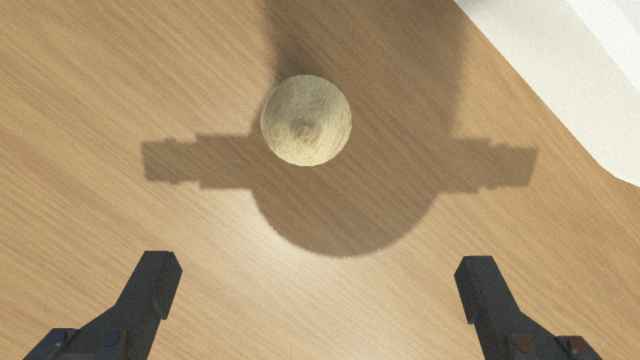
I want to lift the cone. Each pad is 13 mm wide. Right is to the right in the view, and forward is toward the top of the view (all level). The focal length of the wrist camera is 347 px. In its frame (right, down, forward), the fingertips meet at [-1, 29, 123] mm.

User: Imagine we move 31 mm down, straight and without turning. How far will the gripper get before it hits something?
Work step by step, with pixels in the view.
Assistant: Path of the gripper's tip: [318, 263] to [319, 223]
Height above the table: 48 mm to 16 mm
Nothing is in the way.
Answer: All the way

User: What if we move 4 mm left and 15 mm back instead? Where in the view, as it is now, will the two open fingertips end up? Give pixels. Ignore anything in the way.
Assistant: [173, 296] and [442, 300]

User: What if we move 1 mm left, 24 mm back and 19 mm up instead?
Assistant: [163, 355] and [466, 359]

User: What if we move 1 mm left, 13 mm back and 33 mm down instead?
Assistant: [209, 245] and [425, 248]

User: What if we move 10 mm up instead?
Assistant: [167, 277] and [469, 282]
